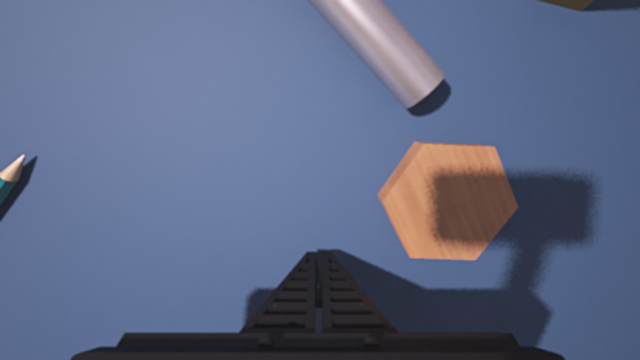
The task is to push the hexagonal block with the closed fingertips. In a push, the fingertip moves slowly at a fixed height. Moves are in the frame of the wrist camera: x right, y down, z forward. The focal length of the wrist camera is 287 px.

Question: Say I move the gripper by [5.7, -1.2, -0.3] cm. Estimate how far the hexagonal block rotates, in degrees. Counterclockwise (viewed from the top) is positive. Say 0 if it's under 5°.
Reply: 23

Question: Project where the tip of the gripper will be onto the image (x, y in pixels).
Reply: [432, 232]

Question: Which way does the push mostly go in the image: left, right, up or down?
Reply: right
